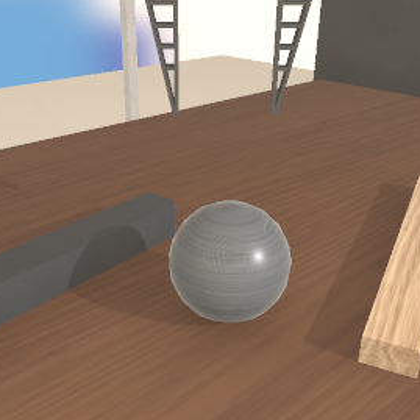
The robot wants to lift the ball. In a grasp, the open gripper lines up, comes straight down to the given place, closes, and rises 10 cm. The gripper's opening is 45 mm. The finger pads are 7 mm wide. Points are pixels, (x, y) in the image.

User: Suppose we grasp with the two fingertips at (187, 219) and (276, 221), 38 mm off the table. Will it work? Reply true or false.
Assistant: false
